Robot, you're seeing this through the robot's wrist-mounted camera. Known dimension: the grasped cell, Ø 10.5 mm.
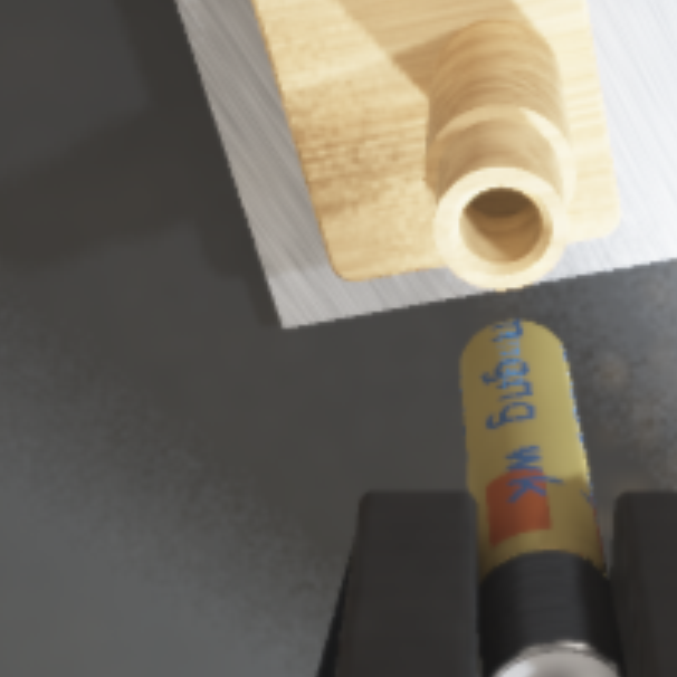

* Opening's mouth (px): (500, 229)
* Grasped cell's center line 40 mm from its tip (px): (551, 658)
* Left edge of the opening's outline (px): (458, 231)
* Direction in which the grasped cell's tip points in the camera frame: [-0.05, -0.55, 0.83]
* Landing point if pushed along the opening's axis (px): (506, 183)
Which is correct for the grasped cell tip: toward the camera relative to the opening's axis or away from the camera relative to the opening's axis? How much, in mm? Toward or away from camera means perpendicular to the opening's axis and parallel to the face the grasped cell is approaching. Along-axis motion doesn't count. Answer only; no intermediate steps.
Toward, 6 mm
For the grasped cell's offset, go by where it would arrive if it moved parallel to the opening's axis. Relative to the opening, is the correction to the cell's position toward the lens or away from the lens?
Away from the lens
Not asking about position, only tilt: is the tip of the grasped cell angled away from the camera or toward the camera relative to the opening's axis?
Toward
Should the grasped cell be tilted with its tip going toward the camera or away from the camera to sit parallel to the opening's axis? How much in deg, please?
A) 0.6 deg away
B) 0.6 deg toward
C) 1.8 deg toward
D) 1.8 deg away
D
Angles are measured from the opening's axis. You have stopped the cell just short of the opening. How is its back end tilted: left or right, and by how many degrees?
Right, 2.9°
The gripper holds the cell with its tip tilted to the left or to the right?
The tip is tilted to the left.
